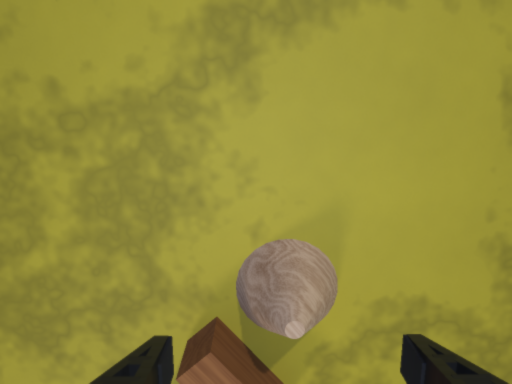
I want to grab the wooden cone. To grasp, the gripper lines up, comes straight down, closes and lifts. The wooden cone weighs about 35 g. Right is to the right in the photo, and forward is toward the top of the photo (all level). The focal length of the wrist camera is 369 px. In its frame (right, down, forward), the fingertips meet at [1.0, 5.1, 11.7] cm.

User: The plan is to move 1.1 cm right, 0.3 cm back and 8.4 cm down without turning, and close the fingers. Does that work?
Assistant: No.

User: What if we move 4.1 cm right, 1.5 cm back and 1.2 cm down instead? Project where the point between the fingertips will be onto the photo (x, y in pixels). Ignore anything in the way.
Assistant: [397, 370]

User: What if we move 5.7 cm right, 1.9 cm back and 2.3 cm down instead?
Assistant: [427, 359]

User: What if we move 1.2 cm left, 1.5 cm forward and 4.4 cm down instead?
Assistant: [250, 256]
